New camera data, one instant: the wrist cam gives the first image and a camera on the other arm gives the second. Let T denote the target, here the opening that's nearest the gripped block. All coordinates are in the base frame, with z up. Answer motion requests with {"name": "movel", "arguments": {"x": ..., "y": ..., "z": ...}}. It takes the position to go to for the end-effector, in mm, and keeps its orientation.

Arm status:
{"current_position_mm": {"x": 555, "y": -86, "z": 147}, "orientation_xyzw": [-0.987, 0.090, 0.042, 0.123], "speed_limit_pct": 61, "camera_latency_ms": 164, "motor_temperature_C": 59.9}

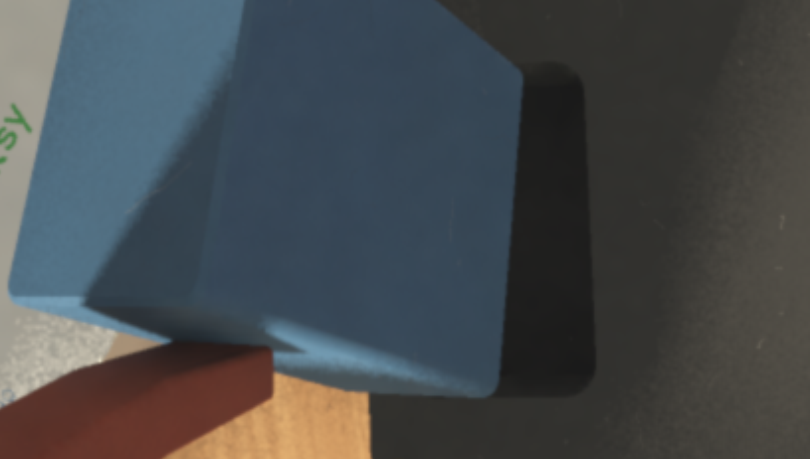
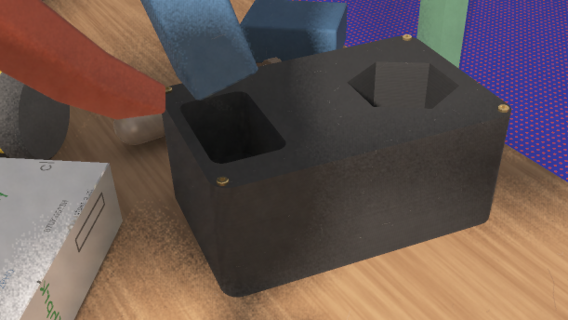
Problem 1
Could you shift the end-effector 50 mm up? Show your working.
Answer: Now at {"x": 555, "y": -86, "z": 147}
Move by {"x": 0, "y": 0, "z": 50}
x: 555 + 0 = 555
y: -86 + 0 = -86
z: 147 + 50 = 197
Answer: {"name": "movel", "arguments": {"x": 555, "y": -86, "z": 197}}
